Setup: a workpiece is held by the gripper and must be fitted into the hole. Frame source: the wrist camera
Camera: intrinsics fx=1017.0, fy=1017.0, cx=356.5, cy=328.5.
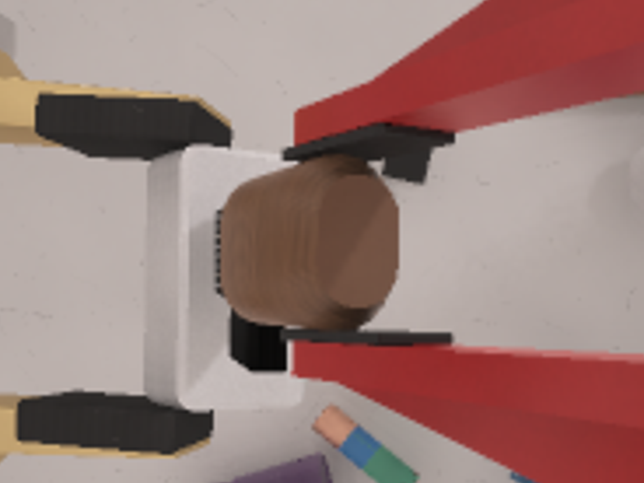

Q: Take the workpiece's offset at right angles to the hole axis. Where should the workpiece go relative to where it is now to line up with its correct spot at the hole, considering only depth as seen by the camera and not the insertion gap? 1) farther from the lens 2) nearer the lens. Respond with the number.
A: 1

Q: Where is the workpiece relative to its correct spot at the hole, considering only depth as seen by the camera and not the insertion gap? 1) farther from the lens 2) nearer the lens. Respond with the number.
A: 2

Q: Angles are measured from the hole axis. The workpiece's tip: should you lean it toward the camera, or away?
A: toward

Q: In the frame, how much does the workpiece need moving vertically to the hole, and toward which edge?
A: 11.2 mm, toward the bottom edge

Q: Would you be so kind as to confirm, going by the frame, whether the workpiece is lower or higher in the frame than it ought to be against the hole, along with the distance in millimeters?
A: Higher, 11.2 mm

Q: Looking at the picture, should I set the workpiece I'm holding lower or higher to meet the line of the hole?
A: lower
